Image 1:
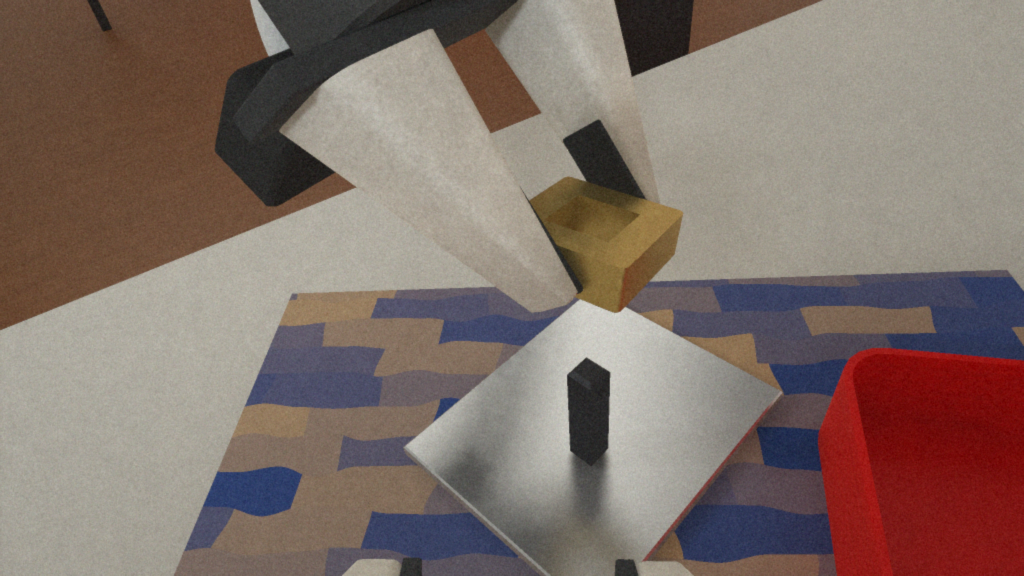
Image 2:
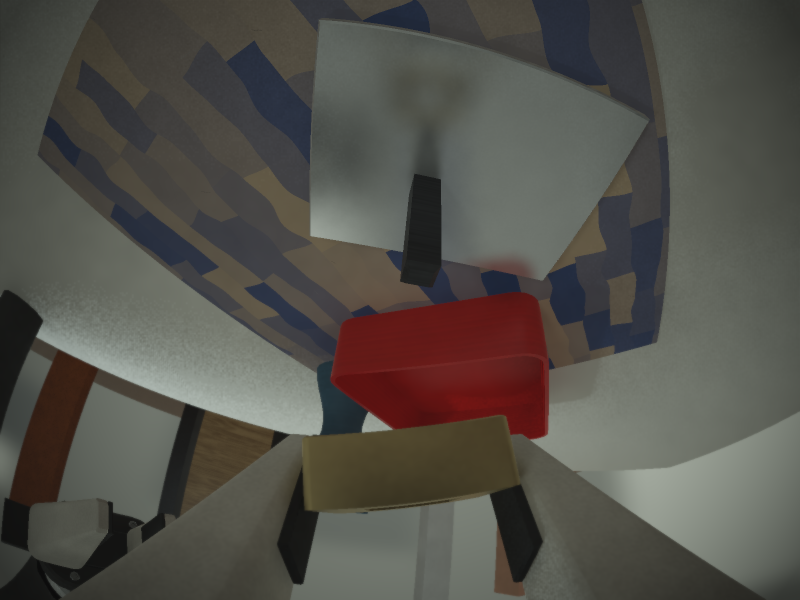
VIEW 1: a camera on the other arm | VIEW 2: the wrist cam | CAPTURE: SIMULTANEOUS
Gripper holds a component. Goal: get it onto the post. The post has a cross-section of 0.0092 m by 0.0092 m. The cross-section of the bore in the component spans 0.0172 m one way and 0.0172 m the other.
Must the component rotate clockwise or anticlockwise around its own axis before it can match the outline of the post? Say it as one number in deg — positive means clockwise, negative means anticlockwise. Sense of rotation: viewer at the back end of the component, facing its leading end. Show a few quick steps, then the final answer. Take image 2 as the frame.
Across its leading end, its midline runs from (320, 454) to (485, 436)
Matched to the post, that would run from (319, 452) to (480, 440)
So it's rolled about 10° anticlockwise
Answer: +10

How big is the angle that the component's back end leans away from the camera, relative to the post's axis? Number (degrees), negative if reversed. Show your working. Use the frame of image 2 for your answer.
If it were straight, the component would be seen about 78° from end-on
It's seen about 79° from end-on
Its back end leans 79 - 78 = 1° further from the camera, so its leading end points nearer to the camera
Answer: +1

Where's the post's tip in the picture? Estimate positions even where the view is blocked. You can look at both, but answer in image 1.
(588, 370)

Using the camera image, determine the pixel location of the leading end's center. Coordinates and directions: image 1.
(587, 259)

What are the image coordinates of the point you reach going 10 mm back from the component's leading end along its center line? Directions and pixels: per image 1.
(591, 224)

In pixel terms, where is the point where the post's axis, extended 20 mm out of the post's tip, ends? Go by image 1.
(588, 323)

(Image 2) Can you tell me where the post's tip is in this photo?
(419, 278)

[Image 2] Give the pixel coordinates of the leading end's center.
(403, 448)

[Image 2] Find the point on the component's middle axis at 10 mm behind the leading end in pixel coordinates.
(410, 496)

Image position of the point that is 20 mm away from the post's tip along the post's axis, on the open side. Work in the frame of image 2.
(415, 344)

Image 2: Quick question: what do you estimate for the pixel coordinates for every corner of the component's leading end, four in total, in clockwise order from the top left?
(299, 435), (508, 412), (469, 451), (334, 466)

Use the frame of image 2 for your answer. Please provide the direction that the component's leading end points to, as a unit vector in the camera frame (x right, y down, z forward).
[-0.11, -0.81, 0.57]

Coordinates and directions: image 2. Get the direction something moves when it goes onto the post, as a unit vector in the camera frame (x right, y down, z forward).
[0.08, -0.80, 0.59]

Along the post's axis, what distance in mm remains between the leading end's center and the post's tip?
44.1 mm

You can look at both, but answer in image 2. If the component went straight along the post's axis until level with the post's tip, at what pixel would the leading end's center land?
(416, 279)

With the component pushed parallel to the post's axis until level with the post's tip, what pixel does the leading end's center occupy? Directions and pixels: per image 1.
(588, 372)

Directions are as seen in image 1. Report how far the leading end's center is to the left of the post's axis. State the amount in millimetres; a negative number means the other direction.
+0.1

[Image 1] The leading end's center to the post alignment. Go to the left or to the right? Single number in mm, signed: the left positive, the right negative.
-0.1
